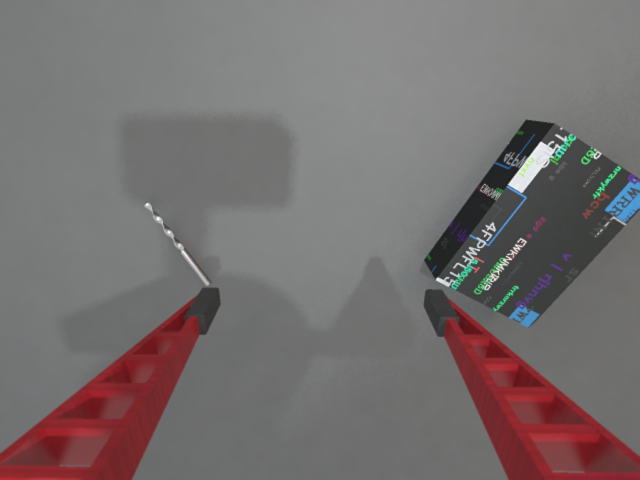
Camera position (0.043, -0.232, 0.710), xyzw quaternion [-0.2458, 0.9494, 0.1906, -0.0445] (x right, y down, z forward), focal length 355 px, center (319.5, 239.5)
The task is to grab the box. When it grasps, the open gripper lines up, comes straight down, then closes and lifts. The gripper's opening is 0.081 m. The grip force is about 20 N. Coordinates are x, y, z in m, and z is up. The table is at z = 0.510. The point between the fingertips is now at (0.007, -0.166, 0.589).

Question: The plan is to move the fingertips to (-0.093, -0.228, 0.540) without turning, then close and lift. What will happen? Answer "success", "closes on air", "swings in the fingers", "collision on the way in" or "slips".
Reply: closes on air

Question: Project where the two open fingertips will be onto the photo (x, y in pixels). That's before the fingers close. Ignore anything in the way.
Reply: (471, 238) and (628, 239)

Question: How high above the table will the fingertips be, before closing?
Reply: 0.030 m

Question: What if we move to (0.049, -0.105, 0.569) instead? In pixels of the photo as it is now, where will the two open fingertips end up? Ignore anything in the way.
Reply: (102, 332) and (268, 333)

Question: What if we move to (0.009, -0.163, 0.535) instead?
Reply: (239, 246) and (390, 247)
